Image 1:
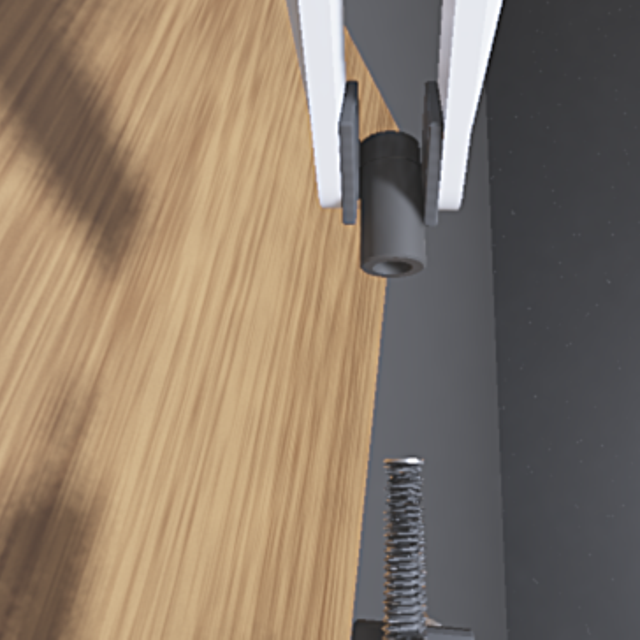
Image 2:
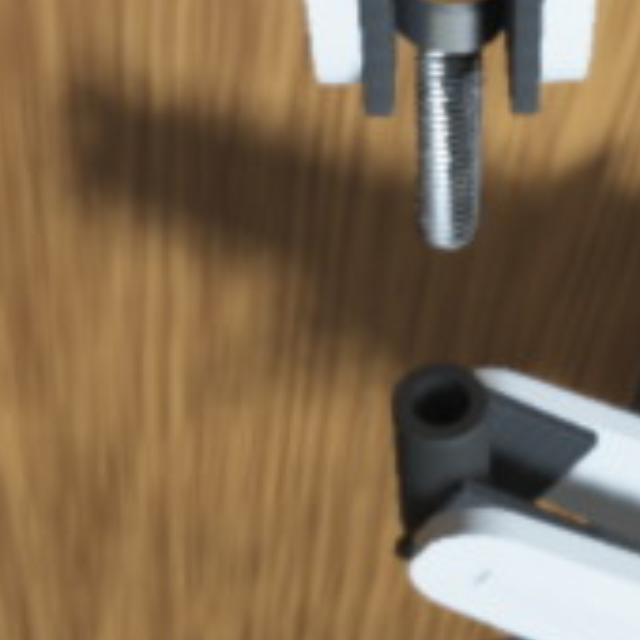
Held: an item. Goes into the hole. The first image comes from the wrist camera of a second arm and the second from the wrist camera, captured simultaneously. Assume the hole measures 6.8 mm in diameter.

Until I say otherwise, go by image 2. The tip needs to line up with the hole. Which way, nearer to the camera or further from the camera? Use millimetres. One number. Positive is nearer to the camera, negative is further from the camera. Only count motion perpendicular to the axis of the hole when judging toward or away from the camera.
-0.8

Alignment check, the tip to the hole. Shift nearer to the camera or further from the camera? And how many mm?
0.8 mm further

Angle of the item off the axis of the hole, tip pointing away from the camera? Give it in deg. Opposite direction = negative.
-2

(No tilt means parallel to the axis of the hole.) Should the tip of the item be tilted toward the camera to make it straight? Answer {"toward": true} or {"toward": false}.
{"toward": false}

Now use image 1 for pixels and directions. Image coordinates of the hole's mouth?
[392, 268]

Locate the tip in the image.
[404, 459]

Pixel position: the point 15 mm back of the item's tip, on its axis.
[405, 581]

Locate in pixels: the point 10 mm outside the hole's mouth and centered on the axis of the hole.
[394, 326]

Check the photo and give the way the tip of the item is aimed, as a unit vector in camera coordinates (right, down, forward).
[0.01, -0.90, 0.43]

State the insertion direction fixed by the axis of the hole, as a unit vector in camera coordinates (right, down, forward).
[-0.02, -0.91, 0.41]

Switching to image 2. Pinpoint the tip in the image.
[446, 227]

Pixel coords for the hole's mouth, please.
[440, 401]

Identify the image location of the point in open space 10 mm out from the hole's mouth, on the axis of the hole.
[439, 346]

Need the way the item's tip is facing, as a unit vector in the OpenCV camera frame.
[0.01, 0.77, 0.64]

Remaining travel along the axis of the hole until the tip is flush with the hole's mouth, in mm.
29.8 mm

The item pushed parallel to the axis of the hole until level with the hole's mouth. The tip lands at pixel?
[449, 407]

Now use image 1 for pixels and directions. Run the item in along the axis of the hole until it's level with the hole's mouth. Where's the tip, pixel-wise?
[397, 265]

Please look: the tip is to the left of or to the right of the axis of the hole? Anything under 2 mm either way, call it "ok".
ok
